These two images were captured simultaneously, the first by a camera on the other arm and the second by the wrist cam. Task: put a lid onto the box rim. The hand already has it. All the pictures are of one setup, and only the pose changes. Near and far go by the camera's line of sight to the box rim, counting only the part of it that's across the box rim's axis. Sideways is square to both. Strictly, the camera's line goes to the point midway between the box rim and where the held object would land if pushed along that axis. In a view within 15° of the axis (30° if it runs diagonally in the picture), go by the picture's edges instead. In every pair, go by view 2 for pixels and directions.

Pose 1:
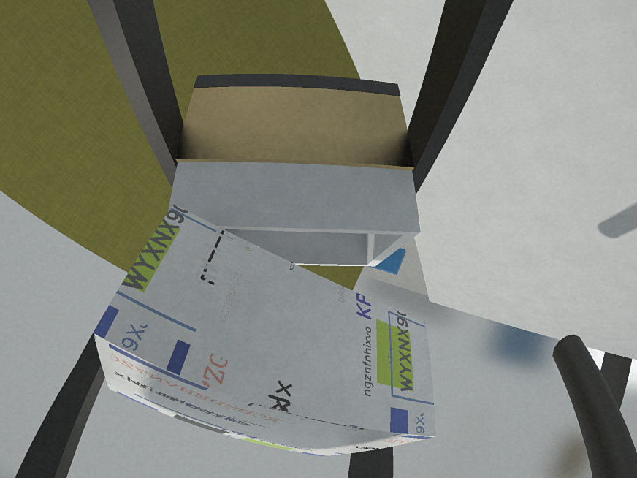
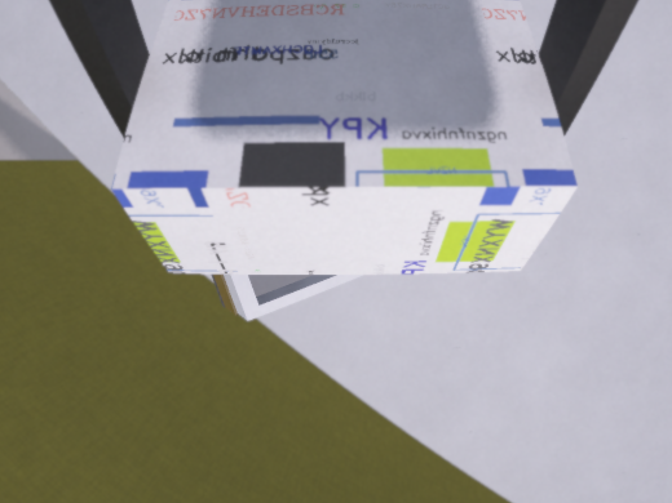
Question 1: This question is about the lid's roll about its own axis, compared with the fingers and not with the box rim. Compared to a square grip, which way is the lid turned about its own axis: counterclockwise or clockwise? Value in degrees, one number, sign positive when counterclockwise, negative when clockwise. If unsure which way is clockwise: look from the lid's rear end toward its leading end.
0.0
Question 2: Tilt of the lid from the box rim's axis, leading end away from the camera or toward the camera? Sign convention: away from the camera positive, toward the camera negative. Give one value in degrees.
7.7
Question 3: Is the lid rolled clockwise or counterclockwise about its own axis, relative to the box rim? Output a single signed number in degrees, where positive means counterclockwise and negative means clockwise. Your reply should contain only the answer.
-24.1
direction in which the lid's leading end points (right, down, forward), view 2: [-0.02, 0.52, 0.85]

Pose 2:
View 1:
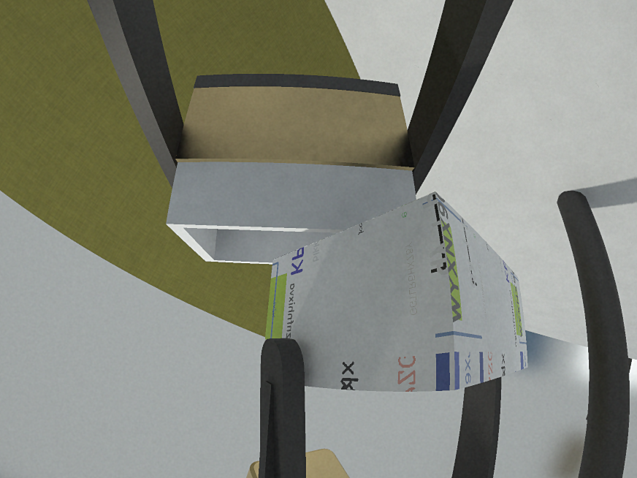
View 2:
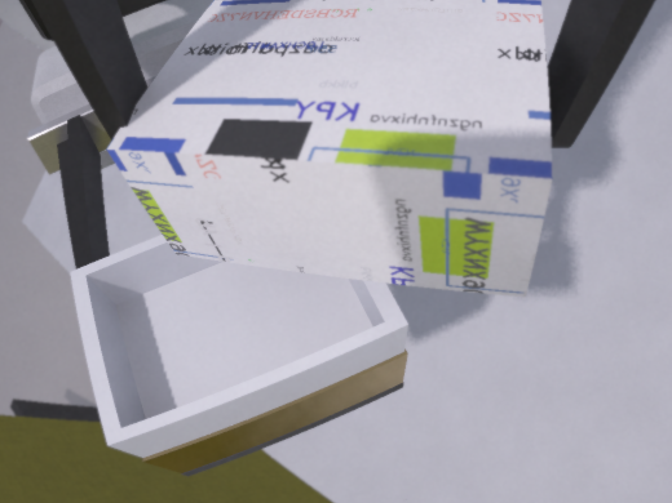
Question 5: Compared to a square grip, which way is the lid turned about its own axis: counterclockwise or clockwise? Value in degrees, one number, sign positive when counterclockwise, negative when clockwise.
-13.8
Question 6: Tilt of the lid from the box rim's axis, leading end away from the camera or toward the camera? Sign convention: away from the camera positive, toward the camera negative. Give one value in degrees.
-7.4
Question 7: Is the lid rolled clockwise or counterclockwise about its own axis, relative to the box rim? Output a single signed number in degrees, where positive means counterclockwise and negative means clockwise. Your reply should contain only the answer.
-37.0
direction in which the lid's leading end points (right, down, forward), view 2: [0.14, 0.64, 0.76]

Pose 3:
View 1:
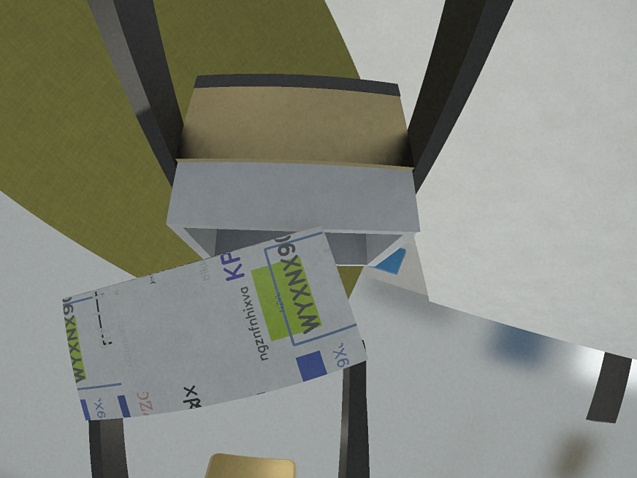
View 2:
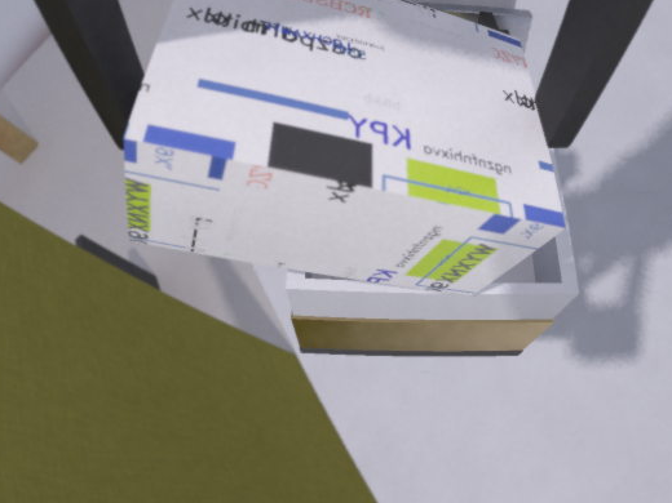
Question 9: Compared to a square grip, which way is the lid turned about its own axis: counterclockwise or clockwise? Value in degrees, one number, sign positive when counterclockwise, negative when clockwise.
-1.7
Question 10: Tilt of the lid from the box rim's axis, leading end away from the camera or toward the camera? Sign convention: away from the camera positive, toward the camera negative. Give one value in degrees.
-2.7
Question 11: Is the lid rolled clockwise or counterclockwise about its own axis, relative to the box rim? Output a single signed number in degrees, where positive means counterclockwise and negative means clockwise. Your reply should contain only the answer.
0.9
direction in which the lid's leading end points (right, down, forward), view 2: [-0.34, 0.50, 0.80]

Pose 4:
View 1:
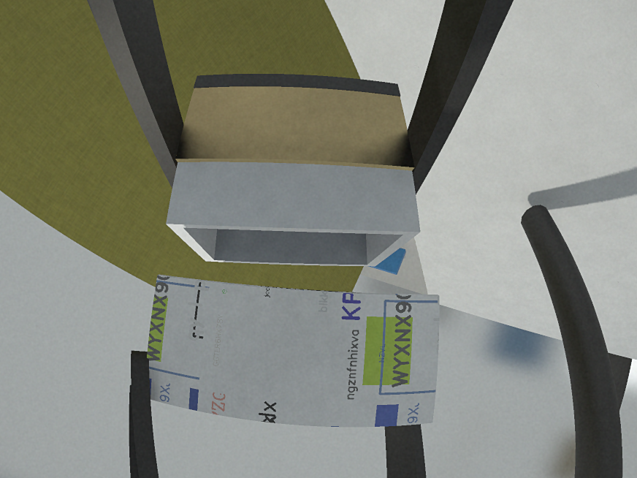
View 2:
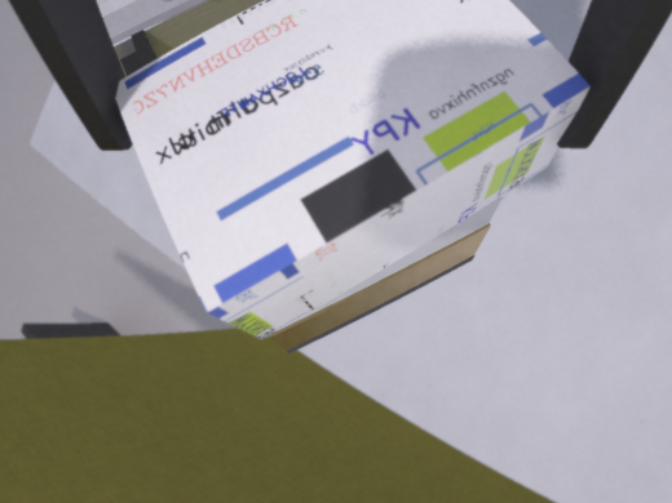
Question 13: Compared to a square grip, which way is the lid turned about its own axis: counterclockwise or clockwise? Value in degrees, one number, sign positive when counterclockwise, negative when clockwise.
29.7
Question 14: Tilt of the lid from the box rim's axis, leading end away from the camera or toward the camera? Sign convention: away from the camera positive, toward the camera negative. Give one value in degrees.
1.1
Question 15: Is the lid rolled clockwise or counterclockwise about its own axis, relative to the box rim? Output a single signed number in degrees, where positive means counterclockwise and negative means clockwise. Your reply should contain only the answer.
3.5
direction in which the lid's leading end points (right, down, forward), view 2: [0.08, 0.38, 0.92]

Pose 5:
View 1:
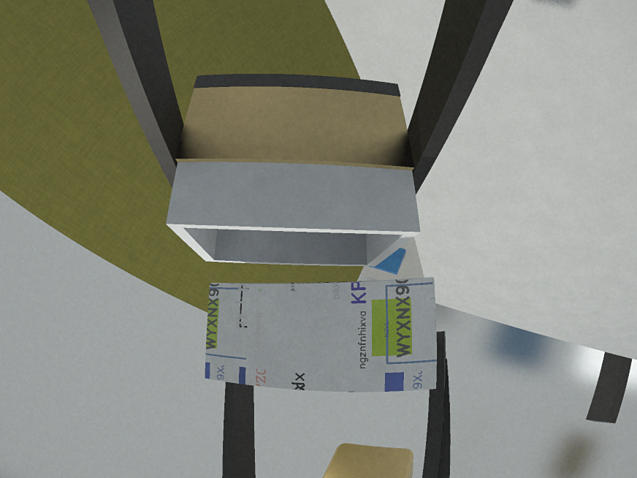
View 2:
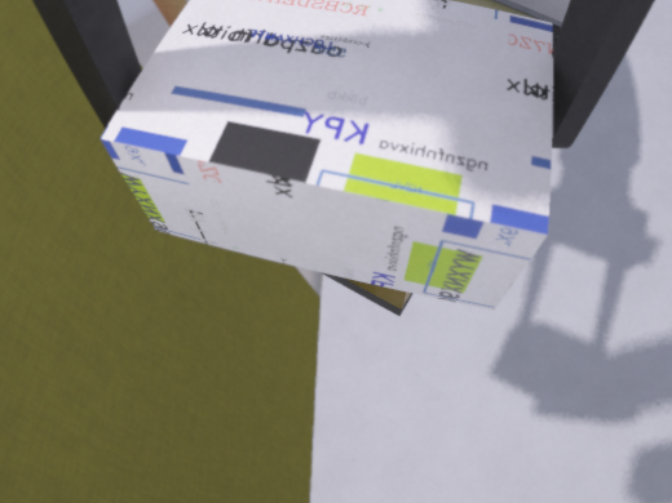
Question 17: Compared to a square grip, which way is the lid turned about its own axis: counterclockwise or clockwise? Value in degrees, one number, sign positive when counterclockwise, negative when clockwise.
-14.7
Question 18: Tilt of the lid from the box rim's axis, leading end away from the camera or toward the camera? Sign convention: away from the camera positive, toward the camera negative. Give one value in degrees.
-0.1
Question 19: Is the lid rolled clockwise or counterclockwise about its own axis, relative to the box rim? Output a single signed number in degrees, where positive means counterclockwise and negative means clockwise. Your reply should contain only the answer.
16.8
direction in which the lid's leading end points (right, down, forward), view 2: [-0.02, 0.52, 0.85]

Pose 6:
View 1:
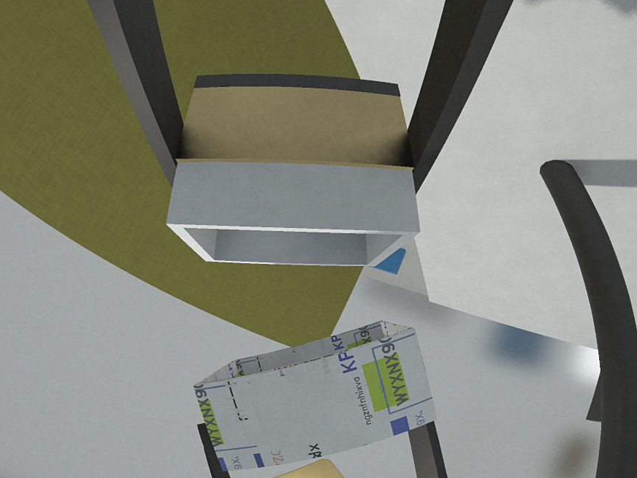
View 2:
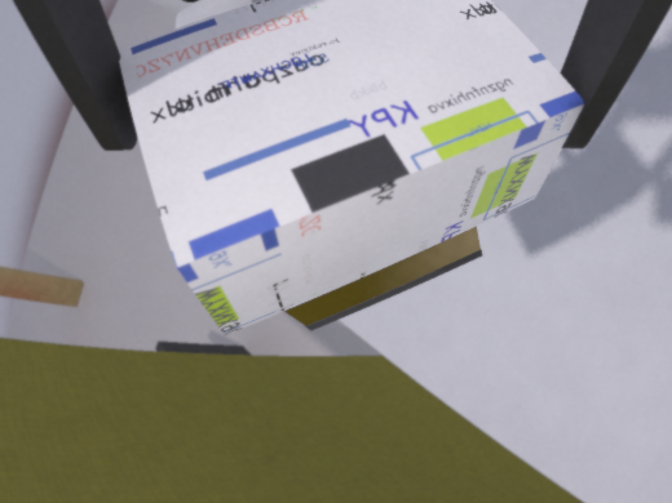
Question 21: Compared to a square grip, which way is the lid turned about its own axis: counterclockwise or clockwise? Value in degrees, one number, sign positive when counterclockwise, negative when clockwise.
24.7
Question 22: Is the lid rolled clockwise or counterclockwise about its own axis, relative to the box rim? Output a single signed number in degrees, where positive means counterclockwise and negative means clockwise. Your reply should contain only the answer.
6.7
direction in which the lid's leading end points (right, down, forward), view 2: [-0.02, 0.52, 0.85]
